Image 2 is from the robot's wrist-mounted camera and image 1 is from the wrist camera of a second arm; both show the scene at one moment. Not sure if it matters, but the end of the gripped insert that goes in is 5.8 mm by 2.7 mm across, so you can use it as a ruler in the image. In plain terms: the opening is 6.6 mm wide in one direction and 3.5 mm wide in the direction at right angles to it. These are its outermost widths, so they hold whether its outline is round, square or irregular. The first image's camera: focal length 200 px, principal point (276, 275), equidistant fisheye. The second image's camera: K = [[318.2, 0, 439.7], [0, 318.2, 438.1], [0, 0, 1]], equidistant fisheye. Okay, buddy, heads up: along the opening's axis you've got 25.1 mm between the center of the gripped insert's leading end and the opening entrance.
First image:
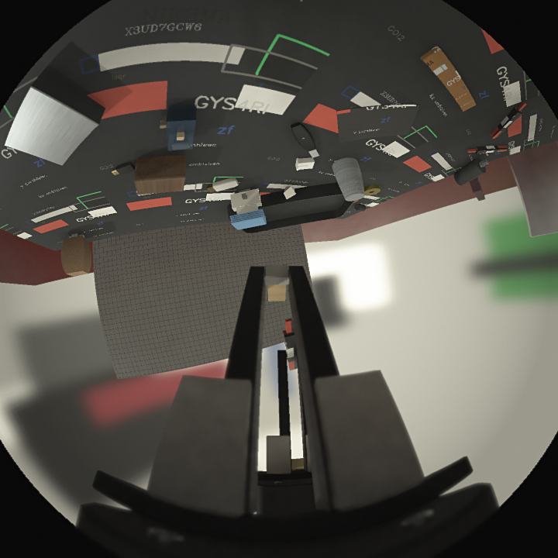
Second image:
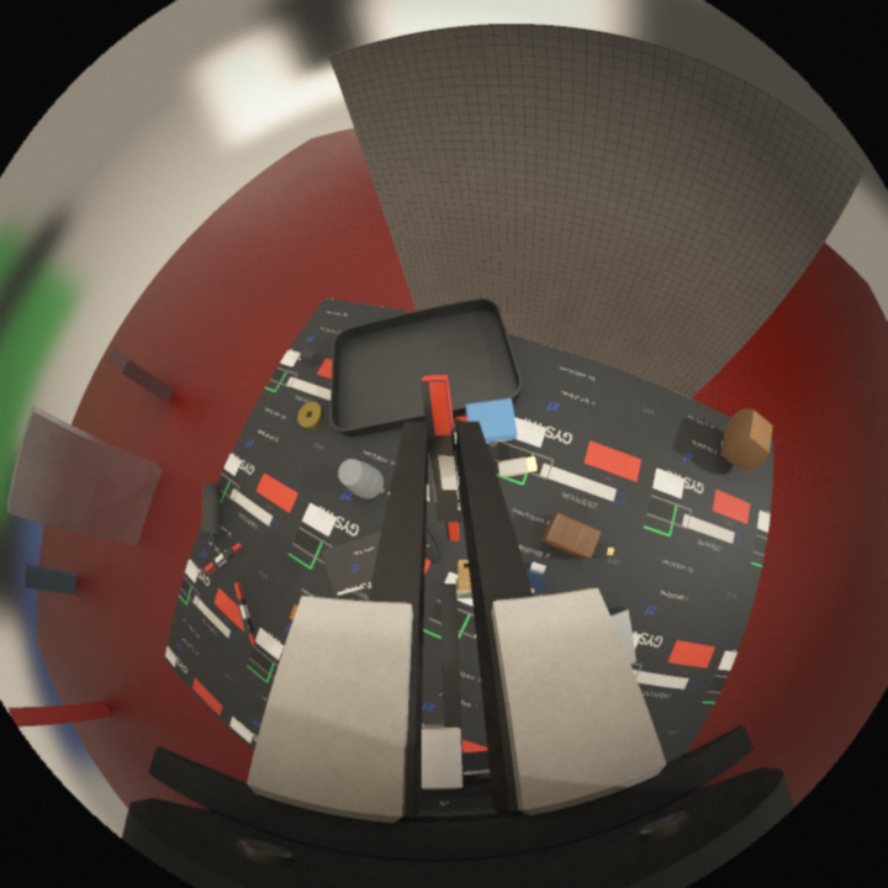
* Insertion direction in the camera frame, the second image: [0.01, 0.91, 0.42]
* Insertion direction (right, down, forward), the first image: [0.00, -0.72, -0.69]
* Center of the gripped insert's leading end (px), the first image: (288, 320)
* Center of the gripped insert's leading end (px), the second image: (453, 538)
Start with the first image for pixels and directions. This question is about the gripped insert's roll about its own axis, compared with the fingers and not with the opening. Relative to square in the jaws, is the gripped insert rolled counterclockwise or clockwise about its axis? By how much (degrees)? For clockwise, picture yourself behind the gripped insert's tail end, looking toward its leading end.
Can't tell exactly from this view: probably between 30° clockwise and 8° counterclockwise. I'd look again from closer, or from another side.
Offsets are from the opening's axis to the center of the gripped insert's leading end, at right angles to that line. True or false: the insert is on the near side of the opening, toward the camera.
True
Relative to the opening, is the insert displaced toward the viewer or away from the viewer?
Toward the viewer
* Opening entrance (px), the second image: (469, 565)
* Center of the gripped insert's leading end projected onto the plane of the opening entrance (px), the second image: (452, 570)
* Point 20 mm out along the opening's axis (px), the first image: (276, 312)
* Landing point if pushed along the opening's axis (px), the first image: (290, 300)
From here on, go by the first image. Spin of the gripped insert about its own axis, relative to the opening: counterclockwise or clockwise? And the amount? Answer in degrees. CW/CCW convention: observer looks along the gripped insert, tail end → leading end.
Unclear from this view: probably between 23° clockwise and 15° counterclockwise. A closer look or another angle would help.
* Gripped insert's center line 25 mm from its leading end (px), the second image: (449, 503)
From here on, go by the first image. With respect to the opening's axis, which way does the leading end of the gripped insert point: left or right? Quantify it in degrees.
6° left
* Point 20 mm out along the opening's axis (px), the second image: (471, 540)
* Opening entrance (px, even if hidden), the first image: (276, 296)
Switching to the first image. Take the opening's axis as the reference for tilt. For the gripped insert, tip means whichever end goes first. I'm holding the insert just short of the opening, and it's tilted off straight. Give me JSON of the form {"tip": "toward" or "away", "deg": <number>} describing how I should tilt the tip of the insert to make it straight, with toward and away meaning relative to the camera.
{"tip": "toward", "deg": 7}
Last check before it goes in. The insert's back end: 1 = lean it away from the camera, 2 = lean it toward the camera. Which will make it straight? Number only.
1
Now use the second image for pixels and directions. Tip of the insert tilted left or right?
Right
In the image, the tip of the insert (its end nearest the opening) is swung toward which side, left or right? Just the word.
right
